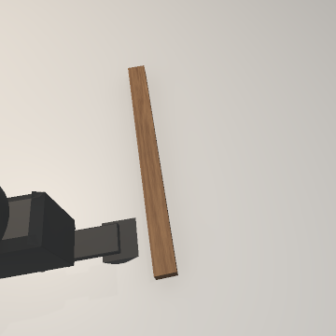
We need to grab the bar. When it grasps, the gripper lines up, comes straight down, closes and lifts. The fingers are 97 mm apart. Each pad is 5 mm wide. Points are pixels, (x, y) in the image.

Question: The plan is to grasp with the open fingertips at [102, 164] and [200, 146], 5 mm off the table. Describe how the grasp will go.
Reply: It's held firmly, and lifts cleanly.
